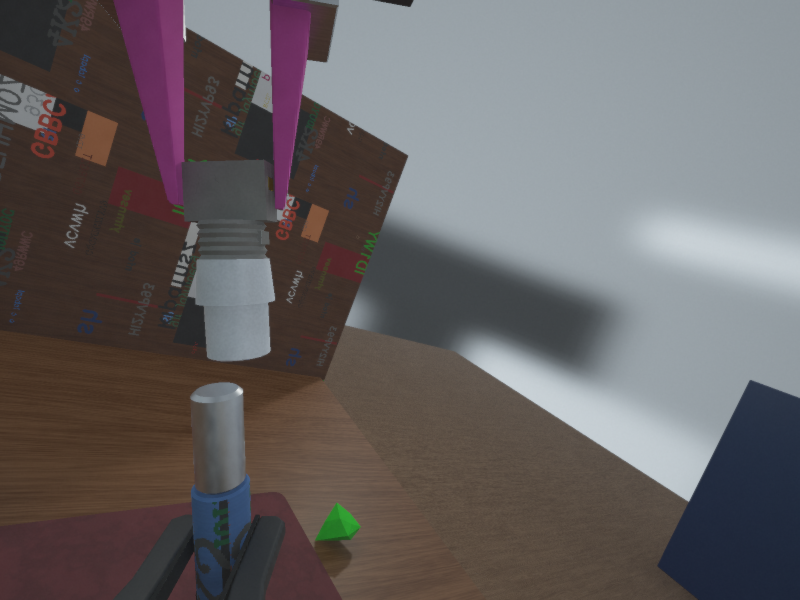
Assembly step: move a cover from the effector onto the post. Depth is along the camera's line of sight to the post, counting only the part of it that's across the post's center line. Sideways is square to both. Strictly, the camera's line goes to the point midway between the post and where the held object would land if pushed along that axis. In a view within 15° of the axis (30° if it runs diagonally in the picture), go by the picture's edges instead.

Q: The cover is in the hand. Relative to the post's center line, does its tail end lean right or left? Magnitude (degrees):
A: left, 1 degree

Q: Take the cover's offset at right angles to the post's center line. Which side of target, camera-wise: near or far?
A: Far.

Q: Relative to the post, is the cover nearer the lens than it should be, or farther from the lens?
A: Farther

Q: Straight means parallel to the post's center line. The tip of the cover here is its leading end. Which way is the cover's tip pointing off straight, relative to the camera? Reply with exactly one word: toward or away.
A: toward

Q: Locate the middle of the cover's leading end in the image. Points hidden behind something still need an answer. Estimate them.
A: (239, 353)

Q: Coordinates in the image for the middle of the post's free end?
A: (217, 389)

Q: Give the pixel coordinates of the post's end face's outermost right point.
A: (238, 387)

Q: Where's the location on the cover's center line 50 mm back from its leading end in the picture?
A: (230, 192)

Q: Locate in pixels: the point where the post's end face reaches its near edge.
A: (216, 396)

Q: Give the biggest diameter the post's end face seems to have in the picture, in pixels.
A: 44 px

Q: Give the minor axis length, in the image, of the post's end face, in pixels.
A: 13 px

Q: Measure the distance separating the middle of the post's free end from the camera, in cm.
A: 11.0 cm

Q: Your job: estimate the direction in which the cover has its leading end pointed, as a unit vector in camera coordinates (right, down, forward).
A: [0.01, 0.99, 0.12]

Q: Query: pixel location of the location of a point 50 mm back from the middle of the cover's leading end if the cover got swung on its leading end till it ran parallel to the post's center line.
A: (234, 192)

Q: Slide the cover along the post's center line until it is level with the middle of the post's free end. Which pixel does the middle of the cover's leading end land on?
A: (239, 355)
